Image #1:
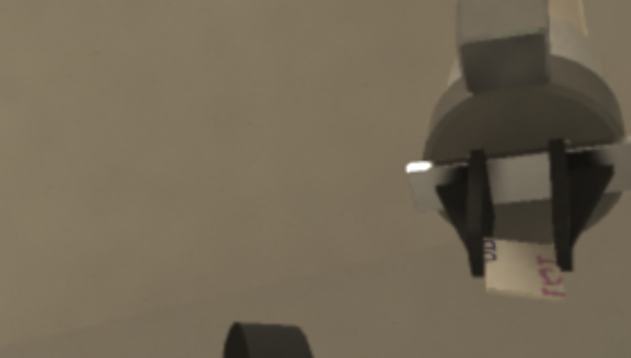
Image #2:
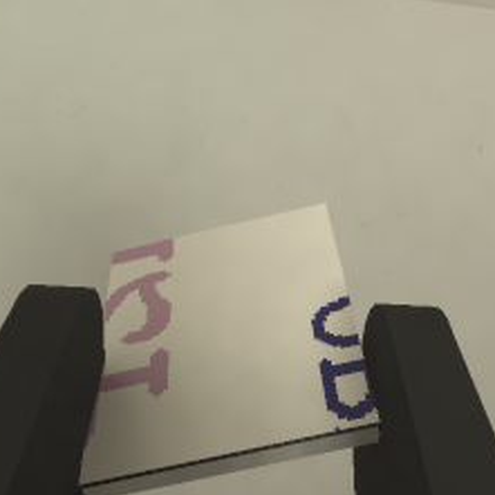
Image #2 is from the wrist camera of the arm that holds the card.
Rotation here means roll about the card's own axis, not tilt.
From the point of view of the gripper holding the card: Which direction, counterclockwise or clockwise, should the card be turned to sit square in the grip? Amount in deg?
clockwise, 17°
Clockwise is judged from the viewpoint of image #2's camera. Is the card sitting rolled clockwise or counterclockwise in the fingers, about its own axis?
counterclockwise
